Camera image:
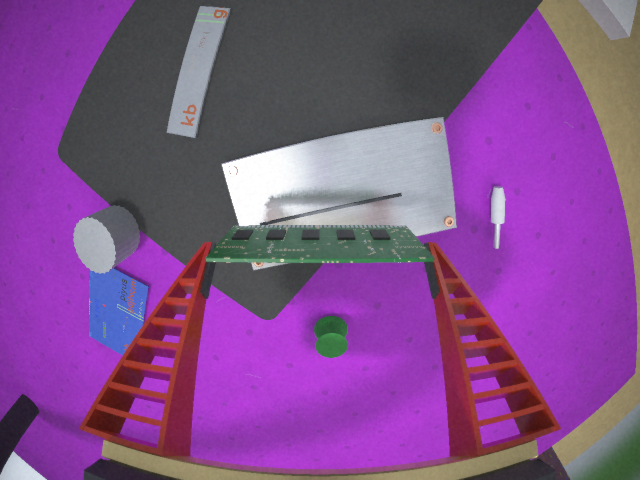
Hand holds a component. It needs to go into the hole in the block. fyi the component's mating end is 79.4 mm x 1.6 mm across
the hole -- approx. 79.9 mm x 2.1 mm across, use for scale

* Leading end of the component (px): (319, 226)
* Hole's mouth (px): (330, 209)
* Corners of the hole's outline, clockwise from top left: (261, 222), (399, 193), (399, 196), (262, 226)
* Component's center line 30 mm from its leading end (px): (319, 250)
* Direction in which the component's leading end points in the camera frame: [0.00, -0.33, 0.94]
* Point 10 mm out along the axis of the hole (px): (330, 213)
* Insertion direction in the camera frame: [0.00, -0.33, 0.94]
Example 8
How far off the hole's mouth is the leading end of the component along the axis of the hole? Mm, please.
Can't tell exactly from nearly end-on: roughly 15 to 33 mm. A side view would help.
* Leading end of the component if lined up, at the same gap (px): (332, 224)
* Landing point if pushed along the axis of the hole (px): (319, 211)
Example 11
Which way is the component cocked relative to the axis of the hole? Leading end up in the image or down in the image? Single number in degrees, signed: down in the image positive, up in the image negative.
0
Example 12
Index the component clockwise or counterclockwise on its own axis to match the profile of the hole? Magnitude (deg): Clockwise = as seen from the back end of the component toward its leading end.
Counterclockwise, 13°
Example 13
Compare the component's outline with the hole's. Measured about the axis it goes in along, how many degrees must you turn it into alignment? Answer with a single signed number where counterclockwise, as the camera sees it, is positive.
+13 degrees
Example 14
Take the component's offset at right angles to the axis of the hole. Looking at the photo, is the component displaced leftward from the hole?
Yes
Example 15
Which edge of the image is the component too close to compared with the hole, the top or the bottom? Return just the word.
bottom
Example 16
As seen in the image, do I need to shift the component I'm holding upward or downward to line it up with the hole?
upward
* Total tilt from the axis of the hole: 0°
